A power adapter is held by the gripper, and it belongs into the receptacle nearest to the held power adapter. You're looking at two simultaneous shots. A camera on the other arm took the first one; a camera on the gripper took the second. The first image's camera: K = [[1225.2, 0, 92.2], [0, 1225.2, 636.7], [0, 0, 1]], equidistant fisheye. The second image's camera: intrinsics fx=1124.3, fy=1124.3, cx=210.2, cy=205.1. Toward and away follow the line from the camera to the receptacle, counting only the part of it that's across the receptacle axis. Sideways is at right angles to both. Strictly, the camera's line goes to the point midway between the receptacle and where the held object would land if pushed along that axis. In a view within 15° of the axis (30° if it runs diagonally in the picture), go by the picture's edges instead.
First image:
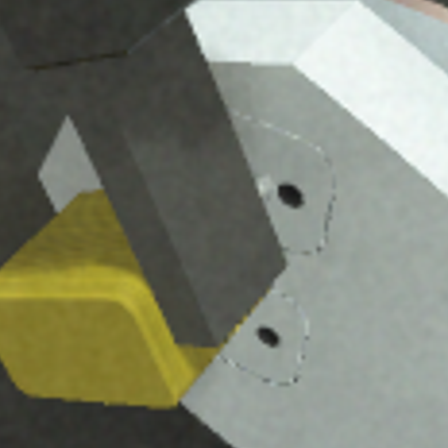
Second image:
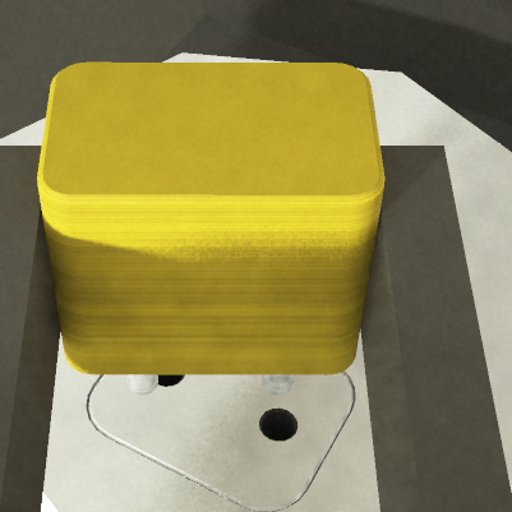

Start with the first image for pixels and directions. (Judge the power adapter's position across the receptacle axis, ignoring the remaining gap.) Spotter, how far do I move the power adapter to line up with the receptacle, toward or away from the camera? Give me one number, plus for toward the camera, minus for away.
-3.6 mm
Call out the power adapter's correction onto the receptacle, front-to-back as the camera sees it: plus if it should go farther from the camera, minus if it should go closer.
+3.6 mm
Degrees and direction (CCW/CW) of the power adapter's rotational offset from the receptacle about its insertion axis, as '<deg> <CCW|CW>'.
29 CCW
